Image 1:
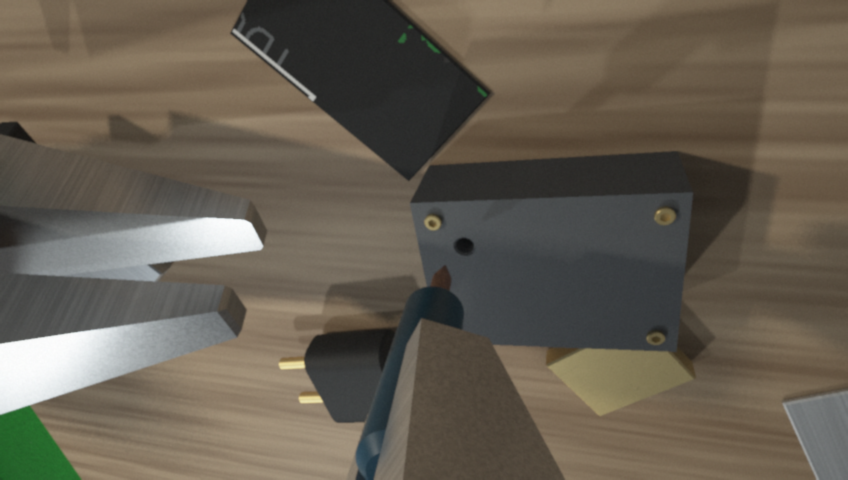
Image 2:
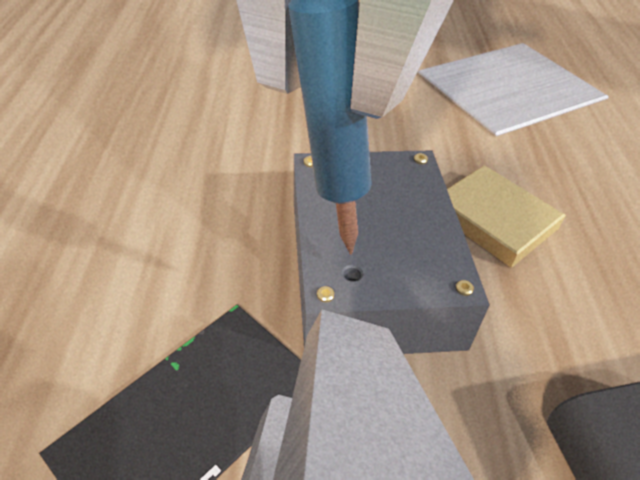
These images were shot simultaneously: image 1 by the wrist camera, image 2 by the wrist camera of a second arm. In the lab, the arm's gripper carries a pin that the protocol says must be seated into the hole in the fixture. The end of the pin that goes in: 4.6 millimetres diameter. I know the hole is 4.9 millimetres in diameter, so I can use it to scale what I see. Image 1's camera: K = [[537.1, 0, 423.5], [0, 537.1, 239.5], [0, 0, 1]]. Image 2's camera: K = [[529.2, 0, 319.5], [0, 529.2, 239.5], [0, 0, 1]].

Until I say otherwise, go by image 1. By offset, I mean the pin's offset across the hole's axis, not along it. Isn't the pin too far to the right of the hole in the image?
No
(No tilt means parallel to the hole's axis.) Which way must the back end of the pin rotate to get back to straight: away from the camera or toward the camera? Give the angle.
Away from the camera, 10.0°
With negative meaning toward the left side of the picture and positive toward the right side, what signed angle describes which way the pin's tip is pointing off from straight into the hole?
-2.6°
